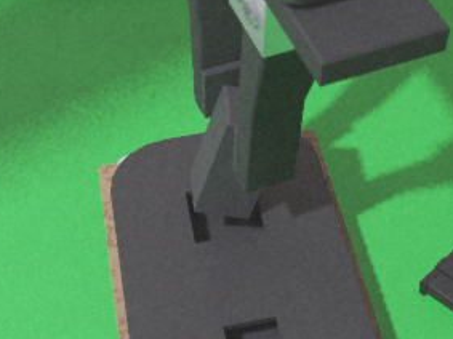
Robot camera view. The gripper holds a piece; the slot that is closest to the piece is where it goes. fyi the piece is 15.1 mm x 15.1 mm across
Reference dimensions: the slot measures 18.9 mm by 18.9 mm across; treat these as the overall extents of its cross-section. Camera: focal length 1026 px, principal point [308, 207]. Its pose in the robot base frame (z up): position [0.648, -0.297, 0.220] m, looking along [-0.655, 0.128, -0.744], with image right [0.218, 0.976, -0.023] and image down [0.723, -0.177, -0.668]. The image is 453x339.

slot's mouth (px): [224, 211]
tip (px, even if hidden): [218, 196]
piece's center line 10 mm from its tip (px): [228, 171]
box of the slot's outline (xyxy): [185, 180, 265, 243]
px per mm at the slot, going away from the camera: 2.7
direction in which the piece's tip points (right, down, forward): [-0.33, 0.67, 0.66]
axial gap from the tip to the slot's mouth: 2.7 mm
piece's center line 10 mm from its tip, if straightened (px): [215, 171]
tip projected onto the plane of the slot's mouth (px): [219, 203]
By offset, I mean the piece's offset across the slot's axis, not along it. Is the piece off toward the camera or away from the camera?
away from the camera
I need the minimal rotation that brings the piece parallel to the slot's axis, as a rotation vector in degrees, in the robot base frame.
[21, -1, 0]
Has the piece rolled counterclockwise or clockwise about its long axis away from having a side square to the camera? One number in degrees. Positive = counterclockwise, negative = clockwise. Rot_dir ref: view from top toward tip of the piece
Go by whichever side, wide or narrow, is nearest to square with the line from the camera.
20
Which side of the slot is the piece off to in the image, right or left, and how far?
Left, 1.1 mm
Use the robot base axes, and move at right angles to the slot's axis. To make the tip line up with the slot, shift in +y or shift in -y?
+y
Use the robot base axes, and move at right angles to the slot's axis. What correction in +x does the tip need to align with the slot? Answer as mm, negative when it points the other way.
3.1
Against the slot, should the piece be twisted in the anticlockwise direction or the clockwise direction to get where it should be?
anticlockwise
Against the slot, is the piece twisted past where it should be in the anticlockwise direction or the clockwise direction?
clockwise
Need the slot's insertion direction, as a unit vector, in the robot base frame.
[0.00, 0.00, -1.00]
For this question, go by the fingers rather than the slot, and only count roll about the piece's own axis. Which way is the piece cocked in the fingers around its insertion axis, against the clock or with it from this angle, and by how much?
With the clock, 19°
